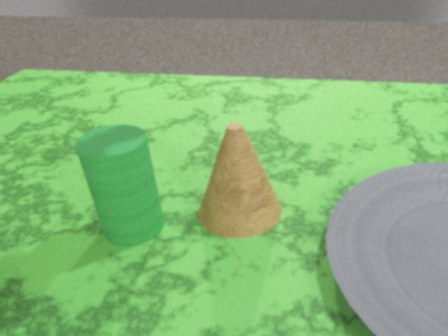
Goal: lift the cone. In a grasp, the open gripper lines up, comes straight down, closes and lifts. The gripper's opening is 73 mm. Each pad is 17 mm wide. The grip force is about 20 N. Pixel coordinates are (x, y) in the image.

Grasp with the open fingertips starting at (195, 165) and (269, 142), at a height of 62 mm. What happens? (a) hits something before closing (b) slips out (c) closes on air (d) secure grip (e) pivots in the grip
d
